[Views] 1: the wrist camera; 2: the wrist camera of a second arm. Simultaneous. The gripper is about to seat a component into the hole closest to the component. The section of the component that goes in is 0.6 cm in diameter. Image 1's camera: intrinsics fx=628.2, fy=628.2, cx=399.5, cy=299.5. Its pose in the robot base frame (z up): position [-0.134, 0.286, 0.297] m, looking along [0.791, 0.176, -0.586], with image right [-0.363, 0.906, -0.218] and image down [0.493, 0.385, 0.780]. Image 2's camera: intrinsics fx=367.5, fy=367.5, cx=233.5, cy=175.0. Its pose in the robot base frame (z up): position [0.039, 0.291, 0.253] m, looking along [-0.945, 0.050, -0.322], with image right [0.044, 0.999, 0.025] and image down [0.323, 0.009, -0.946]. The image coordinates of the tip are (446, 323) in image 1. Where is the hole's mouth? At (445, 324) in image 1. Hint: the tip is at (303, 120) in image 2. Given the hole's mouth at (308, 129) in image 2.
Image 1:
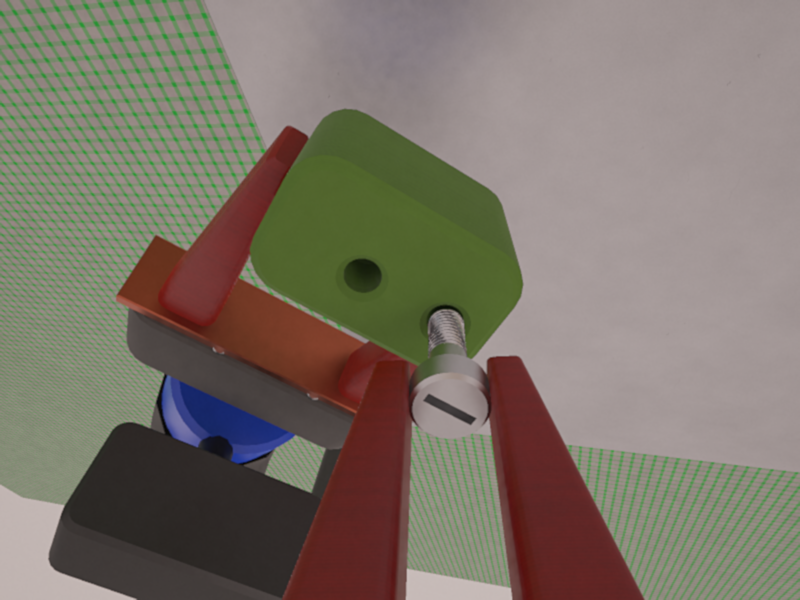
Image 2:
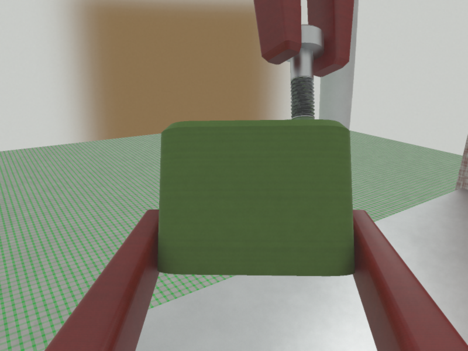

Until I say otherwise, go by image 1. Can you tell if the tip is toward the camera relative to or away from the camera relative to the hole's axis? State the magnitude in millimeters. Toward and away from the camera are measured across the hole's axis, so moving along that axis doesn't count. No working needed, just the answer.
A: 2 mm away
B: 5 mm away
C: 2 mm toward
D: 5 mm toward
C
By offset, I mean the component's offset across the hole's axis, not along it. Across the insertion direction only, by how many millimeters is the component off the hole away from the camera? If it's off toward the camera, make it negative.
-2 mm
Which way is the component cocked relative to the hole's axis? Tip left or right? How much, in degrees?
0°
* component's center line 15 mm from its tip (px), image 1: (448, 376)
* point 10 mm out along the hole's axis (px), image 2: (307, 90)
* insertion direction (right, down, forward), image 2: [0.00, 0.99, -0.12]
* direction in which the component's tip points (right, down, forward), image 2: [0.00, 0.99, -0.13]
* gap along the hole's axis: 3 mm
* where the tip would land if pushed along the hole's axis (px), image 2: (303, 131)
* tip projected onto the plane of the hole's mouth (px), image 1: (445, 315)
